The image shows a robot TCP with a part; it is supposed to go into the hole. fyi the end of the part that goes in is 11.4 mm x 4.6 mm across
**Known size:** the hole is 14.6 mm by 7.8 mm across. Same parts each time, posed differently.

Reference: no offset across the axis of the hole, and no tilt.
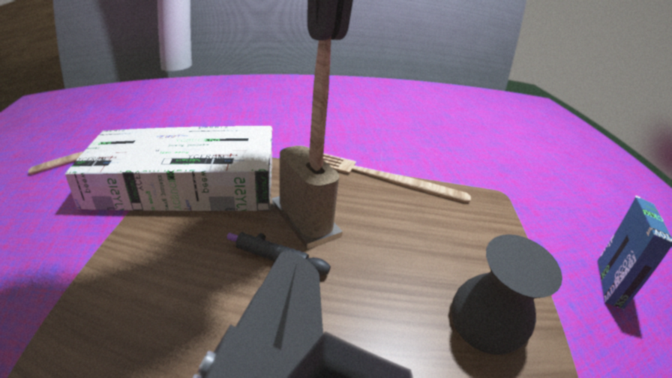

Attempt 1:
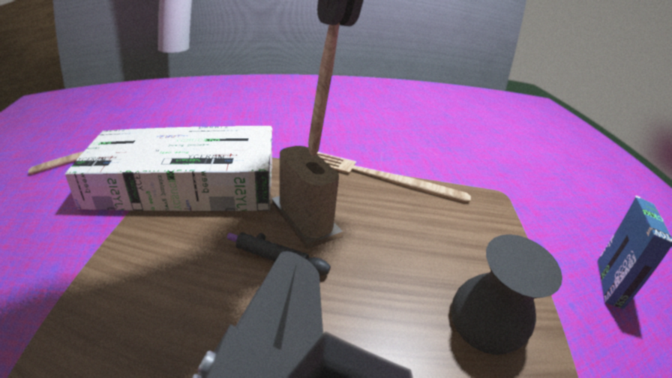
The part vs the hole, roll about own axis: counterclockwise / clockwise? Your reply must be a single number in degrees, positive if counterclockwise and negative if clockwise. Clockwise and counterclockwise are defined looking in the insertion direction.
-14
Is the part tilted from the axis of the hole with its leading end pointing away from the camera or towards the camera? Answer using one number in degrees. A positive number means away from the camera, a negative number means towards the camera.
0
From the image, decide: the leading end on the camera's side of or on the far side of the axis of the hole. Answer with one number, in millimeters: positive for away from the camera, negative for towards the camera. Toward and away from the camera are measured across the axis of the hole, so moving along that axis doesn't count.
+3.5
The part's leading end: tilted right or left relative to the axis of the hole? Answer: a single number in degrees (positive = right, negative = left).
-5
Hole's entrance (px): (315, 168)

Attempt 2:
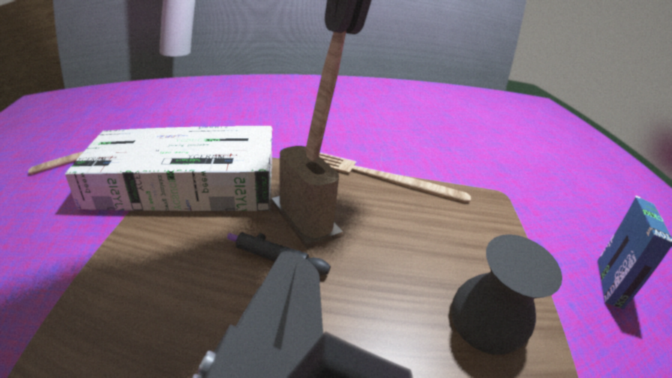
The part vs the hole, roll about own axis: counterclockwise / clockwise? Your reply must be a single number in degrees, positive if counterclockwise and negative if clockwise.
+2
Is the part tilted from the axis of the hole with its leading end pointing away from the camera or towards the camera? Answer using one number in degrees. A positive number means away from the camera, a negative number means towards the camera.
-5
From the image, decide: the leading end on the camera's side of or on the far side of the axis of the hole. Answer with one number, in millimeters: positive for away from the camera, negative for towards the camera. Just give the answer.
+4.5
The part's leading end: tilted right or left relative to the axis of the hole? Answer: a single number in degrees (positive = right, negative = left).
-8
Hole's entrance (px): (315, 168)
